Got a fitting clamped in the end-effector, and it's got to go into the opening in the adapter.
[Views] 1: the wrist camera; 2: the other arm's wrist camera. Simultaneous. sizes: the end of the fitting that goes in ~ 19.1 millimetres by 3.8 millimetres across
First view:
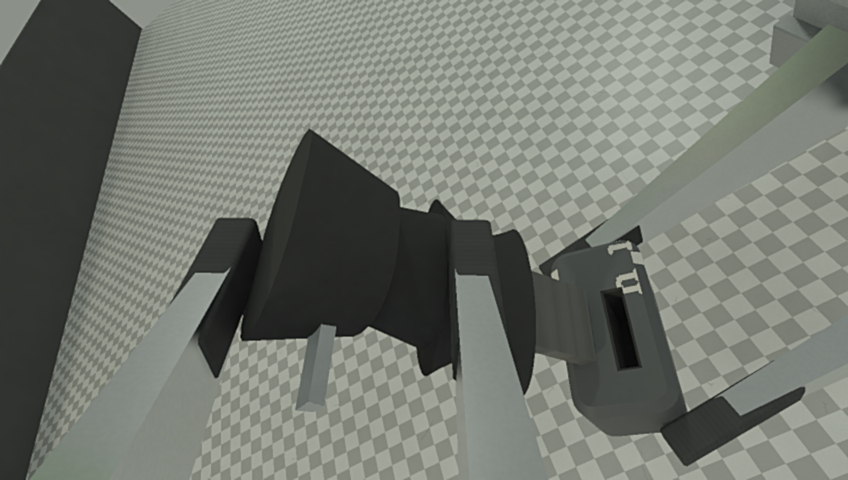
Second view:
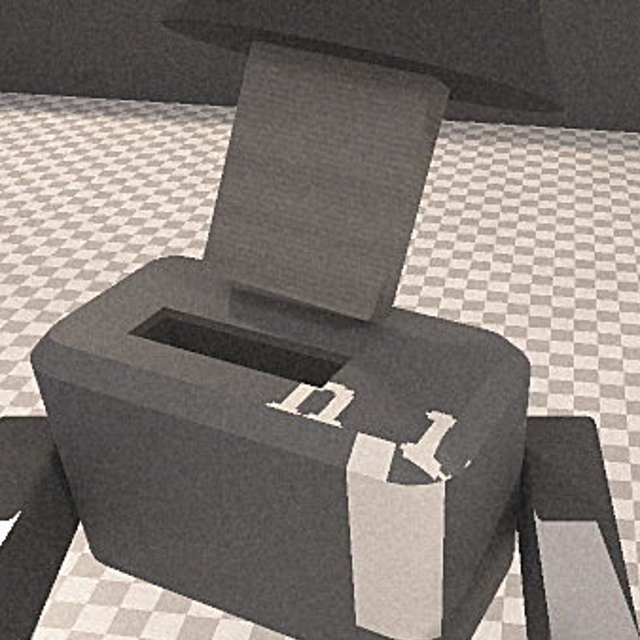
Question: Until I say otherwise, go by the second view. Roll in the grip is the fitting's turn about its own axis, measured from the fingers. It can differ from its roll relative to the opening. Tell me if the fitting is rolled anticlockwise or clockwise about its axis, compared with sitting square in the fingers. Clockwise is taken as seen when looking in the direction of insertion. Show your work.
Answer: Across its tip, its midline runs from (215, 273) to (375, 322)
Square in the fingers, that would run from (212, 273) to (377, 322)
So it's rolled about 3° clockwise
Final answer: clockwise

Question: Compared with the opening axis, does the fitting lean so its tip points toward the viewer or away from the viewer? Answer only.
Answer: toward

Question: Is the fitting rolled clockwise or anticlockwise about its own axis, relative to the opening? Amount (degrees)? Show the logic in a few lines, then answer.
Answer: Across its tip, its midline runs from (215, 273) to (375, 322)
Matched to the opening, that would run from (214, 273) to (376, 322)
So it's rolled about 1° clockwise
Final answer: clockwise, 1 deg

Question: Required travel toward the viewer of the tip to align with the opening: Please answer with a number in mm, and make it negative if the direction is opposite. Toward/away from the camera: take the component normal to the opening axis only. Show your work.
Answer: The second view: tip at (292, 297), opening at (237, 345)
The first view: tip at (585, 326), opening at (619, 327)
Let g be the gap along the axis, d the offset away from the second view's camera, and s the offset to the right in the second view
s ≈ 5.5 mm
In the second view it looks 3.9 mm out along the axis: 0.85 g + 0.52 d - 0.02 s = 3.9
In the first view it looks -7.2 mm across the axis (right is positive): -0.93 d - 0.38 s = -7.2
Solving: g = 1.4 mm, d = 5.5 mm
Final answer: 5.5

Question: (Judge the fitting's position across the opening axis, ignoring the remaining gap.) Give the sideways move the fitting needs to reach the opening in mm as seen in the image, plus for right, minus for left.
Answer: -5.5 mm

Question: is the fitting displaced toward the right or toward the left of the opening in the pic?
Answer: toward the right
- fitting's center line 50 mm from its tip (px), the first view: (407, 271)
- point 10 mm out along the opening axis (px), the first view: (611, 312)
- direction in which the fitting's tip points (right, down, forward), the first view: [0.87, 0.30, 0.39]
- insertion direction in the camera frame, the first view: [0.48, 0.47, 0.74]
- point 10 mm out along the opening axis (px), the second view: (223, 244)
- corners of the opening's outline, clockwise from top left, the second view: (136, 331), (164, 311), (343, 359), (319, 383)
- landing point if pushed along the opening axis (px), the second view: (293, 309)
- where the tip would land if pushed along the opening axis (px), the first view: (586, 328)
